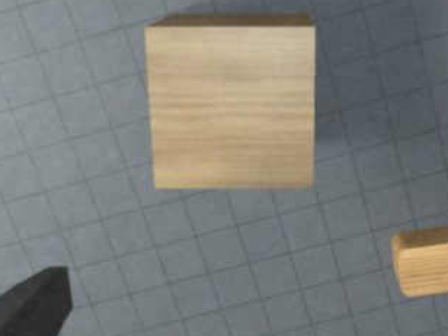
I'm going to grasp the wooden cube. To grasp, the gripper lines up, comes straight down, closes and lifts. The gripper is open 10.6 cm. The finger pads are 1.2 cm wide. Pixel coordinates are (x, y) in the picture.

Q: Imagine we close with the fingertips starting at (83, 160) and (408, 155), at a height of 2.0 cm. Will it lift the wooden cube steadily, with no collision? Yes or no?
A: Yes
